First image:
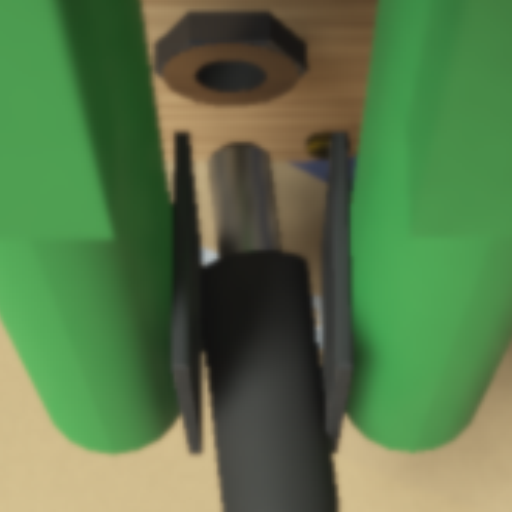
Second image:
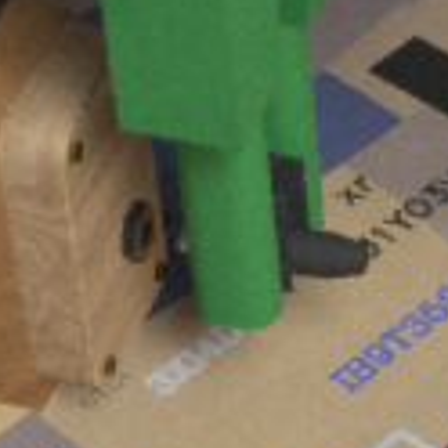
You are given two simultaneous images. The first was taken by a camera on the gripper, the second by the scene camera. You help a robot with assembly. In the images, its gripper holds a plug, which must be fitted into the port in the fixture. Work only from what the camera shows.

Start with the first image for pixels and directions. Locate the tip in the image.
(237, 151)

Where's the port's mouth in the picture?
(230, 76)

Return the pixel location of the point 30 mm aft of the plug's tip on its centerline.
(278, 488)

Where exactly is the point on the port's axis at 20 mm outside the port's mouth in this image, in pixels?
(231, 293)

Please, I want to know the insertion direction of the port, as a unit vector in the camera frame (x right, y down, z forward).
[-0.01, -0.97, 0.23]

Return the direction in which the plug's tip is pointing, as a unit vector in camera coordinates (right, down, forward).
[-0.12, -0.97, 0.23]

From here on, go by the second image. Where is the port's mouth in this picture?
(145, 233)

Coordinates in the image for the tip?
(178, 238)

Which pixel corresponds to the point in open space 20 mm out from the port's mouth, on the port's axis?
(237, 251)

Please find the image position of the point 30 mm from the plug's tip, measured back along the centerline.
(322, 254)

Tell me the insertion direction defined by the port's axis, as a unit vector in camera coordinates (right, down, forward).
[-0.95, -0.20, 0.22]

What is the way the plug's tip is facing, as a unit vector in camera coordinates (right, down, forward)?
[-0.98, -0.12, 0.15]

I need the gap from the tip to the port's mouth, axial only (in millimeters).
7.0 mm

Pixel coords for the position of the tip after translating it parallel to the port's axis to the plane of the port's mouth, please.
(146, 231)

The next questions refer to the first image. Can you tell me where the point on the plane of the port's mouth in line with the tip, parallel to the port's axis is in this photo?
(237, 76)

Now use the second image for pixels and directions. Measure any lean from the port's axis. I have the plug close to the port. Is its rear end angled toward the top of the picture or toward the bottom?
Top

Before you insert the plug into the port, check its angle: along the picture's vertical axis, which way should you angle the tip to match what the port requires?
Up

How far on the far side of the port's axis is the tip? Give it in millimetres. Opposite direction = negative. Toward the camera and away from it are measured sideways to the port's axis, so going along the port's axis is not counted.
0.4

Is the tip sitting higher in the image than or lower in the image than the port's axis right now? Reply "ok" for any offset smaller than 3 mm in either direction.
ok

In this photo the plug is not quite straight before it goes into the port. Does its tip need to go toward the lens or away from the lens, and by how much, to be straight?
Away from the lens, 4°

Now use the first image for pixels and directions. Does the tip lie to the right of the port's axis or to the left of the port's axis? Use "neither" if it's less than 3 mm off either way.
neither
